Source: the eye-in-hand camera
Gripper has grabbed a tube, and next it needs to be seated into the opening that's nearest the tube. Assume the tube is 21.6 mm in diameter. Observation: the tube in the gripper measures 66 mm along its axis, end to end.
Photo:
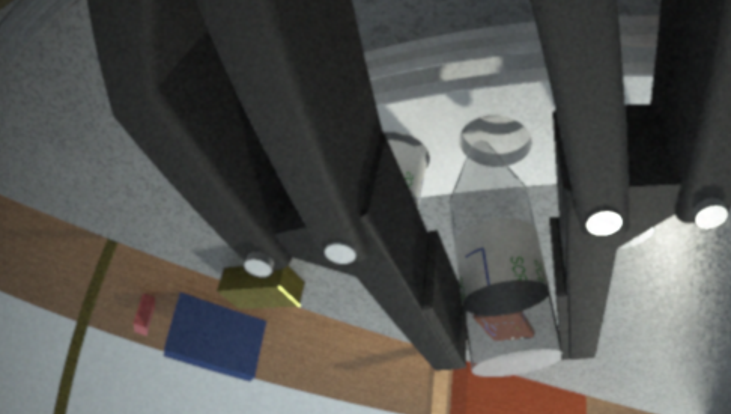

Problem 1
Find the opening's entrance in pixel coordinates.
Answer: [495, 142]
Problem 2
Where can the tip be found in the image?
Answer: [479, 146]
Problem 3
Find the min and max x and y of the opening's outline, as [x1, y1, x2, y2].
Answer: [459, 115, 532, 167]
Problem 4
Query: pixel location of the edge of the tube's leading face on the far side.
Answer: [479, 152]
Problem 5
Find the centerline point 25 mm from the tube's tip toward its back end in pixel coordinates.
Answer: [491, 215]
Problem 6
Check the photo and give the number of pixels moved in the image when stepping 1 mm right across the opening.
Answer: 3.2
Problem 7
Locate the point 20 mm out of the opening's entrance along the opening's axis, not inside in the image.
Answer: [491, 189]
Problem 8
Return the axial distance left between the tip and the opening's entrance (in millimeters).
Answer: 8
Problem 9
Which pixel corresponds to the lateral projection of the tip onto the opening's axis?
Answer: [493, 161]
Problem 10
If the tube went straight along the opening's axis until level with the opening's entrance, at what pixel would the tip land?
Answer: [482, 127]
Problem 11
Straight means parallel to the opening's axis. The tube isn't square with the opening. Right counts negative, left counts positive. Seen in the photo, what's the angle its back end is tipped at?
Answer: -12°
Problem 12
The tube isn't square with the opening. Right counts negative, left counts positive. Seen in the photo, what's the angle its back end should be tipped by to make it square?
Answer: 12°
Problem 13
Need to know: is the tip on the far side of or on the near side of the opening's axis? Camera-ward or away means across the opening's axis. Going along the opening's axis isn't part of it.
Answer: Near side
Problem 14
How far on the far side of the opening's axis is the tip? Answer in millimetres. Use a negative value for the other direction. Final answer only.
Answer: -6
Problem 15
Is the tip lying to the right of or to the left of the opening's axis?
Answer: Left
